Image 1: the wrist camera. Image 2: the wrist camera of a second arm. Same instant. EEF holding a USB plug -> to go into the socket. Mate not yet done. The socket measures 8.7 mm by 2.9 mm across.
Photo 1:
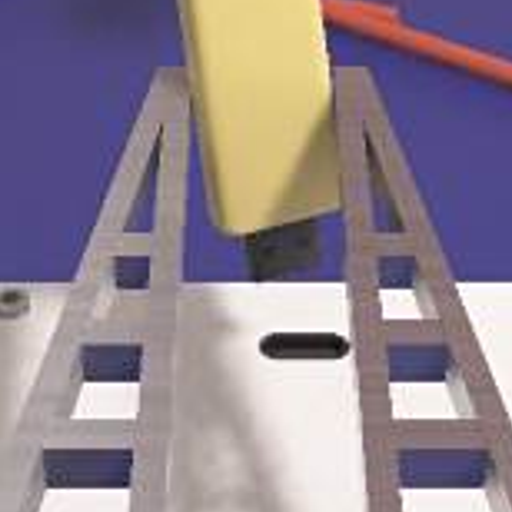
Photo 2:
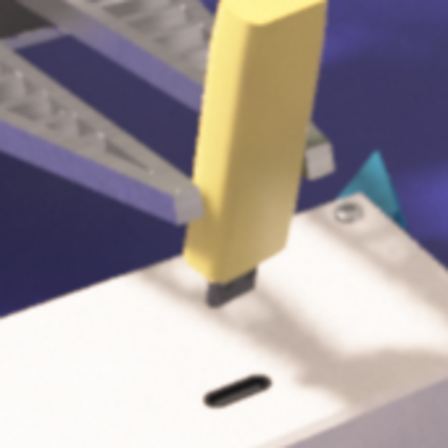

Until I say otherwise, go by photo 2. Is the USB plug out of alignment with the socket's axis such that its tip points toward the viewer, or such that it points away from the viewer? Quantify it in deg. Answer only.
away, 4°
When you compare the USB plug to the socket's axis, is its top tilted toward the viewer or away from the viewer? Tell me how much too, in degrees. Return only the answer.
toward, 4°
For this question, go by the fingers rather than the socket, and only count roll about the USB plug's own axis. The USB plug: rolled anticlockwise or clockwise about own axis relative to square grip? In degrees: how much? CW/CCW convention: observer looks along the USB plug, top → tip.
anticlockwise, 15°
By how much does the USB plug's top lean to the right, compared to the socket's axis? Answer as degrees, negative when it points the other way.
11
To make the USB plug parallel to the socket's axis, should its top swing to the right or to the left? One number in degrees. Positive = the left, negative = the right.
11
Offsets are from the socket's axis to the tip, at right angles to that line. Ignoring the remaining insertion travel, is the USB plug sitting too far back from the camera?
Yes.
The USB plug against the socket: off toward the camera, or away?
away
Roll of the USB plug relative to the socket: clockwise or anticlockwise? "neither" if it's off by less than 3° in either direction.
anticlockwise
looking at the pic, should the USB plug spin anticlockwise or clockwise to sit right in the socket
clockwise
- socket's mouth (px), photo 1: [304, 346]
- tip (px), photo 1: [286, 271]
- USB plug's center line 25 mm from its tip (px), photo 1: [254, 46]
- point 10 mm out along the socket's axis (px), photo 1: [305, 269]
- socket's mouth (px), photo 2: [237, 391]
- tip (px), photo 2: [230, 295]
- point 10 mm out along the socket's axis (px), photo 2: [231, 332]
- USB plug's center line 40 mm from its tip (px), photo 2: [268, 41]
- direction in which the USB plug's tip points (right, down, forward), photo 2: [-0.22, 0.76, 0.61]
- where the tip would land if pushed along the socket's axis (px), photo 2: [237, 369]
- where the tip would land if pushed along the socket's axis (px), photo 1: [286, 372]
